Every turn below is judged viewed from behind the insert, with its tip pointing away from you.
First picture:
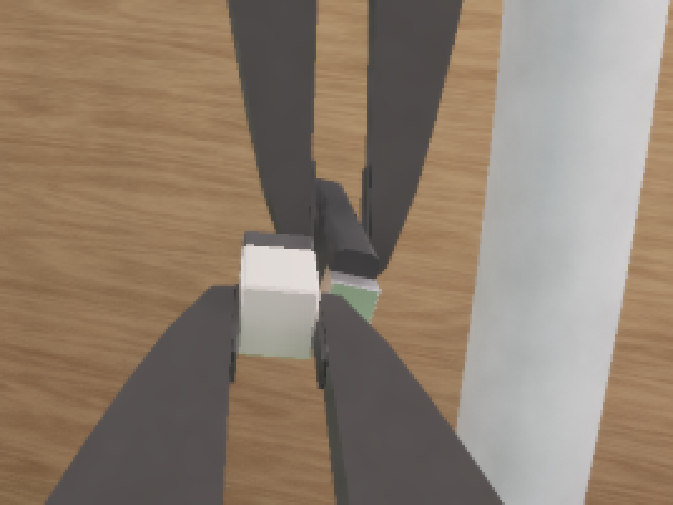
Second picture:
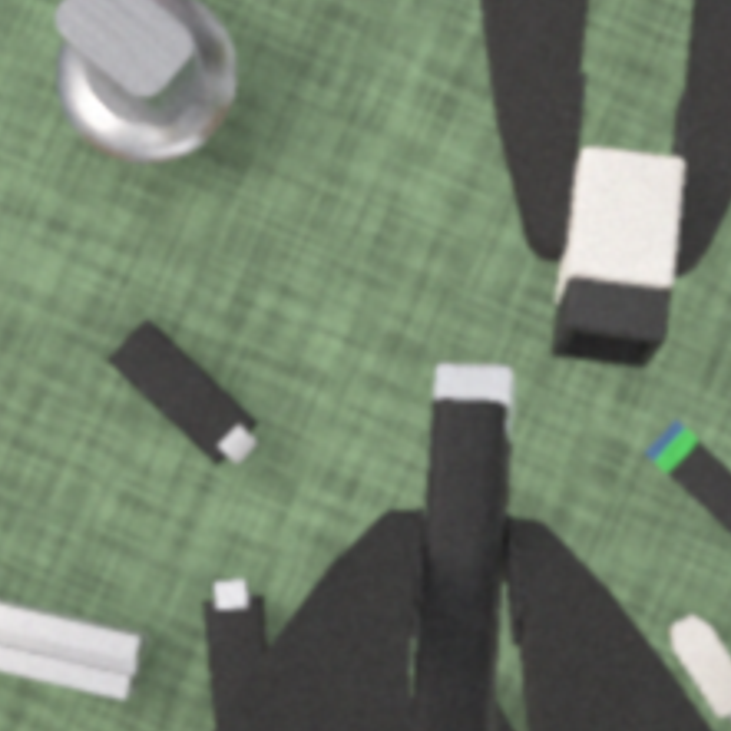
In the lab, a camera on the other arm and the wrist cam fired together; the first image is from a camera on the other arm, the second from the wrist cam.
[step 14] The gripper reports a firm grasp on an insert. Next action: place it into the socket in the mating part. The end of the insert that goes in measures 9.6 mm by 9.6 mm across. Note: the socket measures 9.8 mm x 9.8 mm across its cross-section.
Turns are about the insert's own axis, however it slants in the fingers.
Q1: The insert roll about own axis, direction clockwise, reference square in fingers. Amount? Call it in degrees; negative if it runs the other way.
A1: -10

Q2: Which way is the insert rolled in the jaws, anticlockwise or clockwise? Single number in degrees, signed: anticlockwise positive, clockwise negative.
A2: 10
